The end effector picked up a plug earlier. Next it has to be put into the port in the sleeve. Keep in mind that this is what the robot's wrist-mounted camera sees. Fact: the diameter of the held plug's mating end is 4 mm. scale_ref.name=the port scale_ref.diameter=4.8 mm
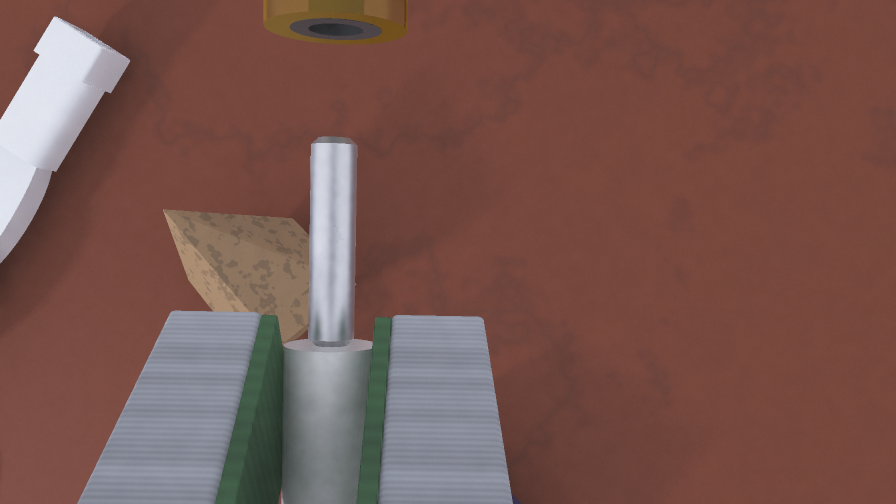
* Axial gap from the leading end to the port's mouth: 9.3 mm
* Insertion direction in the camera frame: [0.02, -1.00, -0.04]
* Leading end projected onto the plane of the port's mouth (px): (336, 29)
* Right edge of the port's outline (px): (363, 30)
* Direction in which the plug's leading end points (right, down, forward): [0.02, -1.00, -0.04]
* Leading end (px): (334, 138)
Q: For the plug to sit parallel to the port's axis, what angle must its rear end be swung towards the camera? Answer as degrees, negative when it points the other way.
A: 0
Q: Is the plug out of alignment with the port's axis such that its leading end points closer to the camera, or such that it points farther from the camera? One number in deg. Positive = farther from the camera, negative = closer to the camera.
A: 0
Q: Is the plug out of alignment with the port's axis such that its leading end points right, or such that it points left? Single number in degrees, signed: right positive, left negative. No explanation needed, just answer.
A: 0
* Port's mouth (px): (336, 29)
